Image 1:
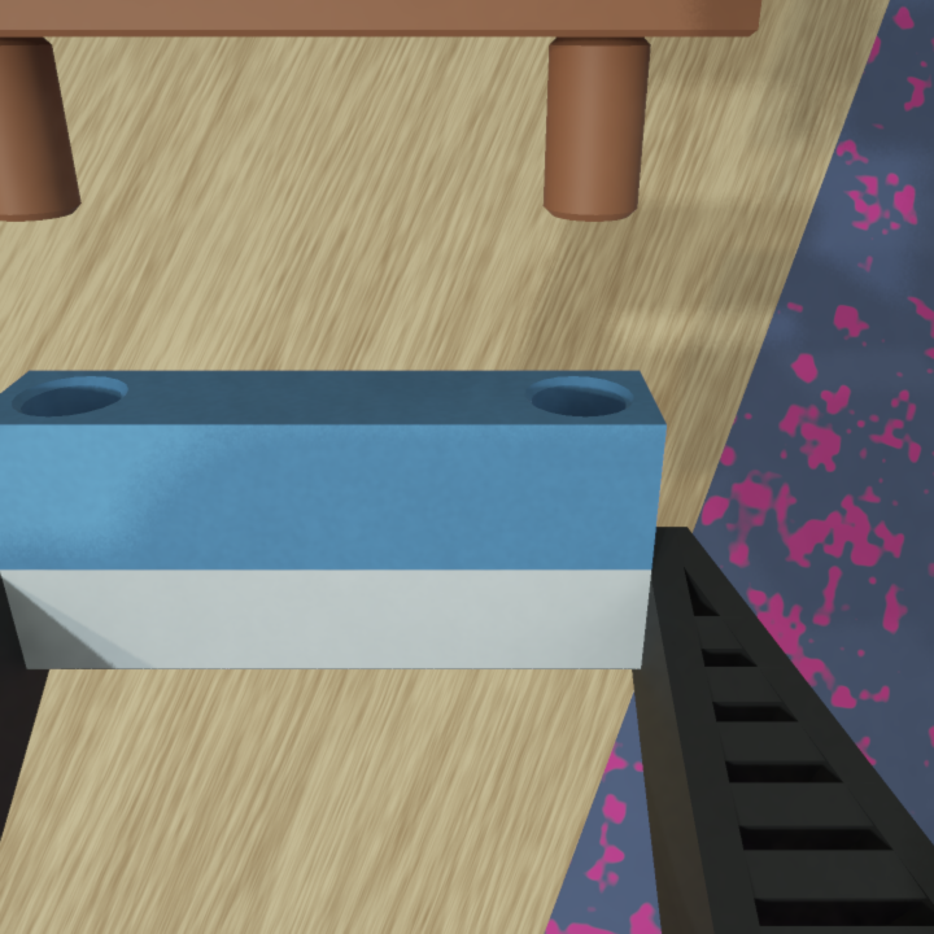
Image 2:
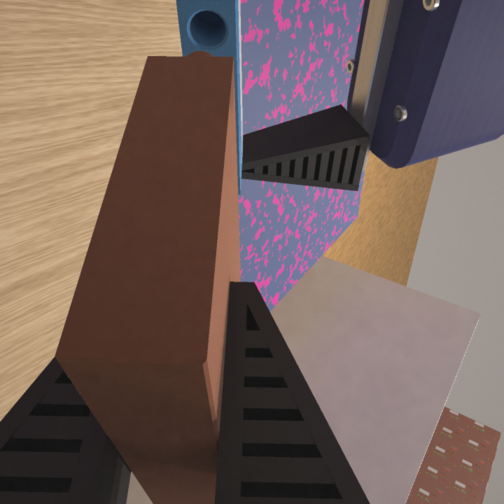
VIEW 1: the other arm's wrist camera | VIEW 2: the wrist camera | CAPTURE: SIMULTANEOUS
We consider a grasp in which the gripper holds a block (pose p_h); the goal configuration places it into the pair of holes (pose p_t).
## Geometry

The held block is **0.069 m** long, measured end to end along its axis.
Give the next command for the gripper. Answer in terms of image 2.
It's lined up and straight, so guide it straight in.

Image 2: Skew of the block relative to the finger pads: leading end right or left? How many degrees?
0.0°

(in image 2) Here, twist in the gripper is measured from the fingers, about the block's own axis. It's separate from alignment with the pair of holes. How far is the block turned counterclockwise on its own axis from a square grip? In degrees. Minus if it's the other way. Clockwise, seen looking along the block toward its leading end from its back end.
0.0
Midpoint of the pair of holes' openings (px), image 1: (324, 395)
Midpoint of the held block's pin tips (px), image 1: (311, 214)
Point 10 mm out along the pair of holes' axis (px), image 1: (316, 278)
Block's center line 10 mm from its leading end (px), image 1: (300, 72)
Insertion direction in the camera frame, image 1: [0.00, 0.90, 0.44]
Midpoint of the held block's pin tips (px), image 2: (209, 152)
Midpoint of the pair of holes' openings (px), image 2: (213, 114)
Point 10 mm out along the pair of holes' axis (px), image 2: (210, 139)
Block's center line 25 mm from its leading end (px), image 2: (199, 232)
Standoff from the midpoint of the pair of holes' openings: 1.50 cm
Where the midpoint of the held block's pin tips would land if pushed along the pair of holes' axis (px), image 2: (213, 114)
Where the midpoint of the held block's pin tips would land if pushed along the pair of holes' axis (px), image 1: (324, 395)

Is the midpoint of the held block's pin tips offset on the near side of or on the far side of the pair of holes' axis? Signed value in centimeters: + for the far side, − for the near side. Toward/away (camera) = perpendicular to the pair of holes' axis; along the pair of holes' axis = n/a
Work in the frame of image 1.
0.00
